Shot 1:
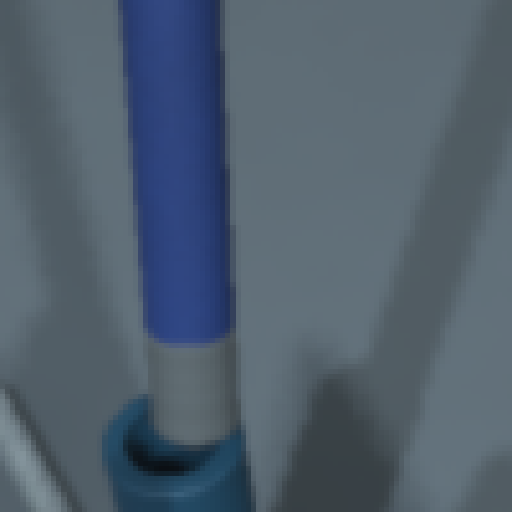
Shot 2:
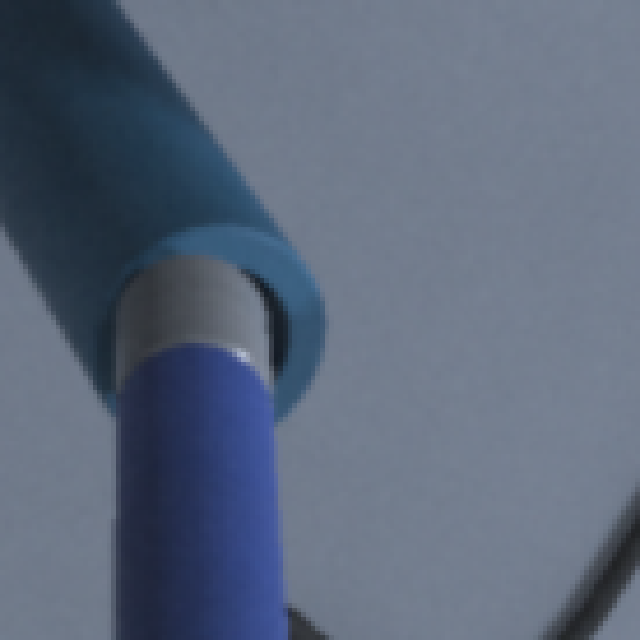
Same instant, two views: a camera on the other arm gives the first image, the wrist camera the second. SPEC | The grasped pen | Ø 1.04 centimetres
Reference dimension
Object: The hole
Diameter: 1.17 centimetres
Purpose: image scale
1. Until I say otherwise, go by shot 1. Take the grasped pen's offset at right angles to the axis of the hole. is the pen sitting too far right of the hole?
yes

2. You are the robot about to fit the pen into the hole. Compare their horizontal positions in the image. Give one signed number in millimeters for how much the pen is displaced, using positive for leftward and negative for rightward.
-3 mm

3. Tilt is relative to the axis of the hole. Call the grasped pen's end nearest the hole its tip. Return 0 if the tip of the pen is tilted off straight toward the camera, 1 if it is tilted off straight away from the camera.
0

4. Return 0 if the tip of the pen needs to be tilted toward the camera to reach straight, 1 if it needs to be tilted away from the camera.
1
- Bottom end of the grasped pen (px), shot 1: (196, 426)
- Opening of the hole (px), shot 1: (172, 439)
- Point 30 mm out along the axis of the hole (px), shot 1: (135, 258)
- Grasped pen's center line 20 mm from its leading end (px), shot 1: (187, 281)
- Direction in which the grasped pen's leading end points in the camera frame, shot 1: [-0.04, 0.80, 0.59]
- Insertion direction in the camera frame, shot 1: [0.01, 0.63, 0.77]
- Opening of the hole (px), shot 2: (210, 344)
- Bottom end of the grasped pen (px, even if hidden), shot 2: (191, 319)
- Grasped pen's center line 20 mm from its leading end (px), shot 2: (195, 454)
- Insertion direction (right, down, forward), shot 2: [-0.27, -0.60, 0.76]
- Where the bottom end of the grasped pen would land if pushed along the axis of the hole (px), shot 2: (186, 312)
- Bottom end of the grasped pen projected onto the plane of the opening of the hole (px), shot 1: (197, 432)

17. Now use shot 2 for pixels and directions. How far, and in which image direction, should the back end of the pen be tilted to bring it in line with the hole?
14.4° to the right
